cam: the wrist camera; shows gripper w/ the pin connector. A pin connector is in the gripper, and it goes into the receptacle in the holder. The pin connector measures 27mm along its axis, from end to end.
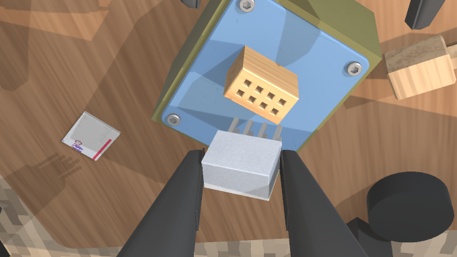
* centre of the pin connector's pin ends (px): [258, 128]
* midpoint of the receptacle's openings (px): [260, 98]
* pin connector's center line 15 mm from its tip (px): [245, 157]
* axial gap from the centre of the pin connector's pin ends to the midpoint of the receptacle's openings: 18.2 mm
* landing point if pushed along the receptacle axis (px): [259, 99]
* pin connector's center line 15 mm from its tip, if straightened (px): [256, 156]
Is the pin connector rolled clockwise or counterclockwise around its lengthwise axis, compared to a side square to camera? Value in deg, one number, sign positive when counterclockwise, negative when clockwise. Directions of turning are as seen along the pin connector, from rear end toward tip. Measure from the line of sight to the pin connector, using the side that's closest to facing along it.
18
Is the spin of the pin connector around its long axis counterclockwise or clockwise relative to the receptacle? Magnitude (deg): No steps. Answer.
32° counterclockwise
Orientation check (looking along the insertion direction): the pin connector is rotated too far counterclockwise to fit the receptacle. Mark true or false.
True
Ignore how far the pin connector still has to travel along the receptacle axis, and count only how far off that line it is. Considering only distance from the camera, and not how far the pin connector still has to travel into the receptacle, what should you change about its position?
Move it closer to the camera
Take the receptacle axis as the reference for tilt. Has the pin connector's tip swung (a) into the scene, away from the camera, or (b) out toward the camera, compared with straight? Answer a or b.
b
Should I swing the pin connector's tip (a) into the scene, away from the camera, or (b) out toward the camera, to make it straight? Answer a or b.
a
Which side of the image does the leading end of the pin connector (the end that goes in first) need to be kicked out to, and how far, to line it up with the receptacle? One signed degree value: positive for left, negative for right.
14°
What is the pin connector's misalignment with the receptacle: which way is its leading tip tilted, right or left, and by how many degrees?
Right, 14 degrees
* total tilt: 14°
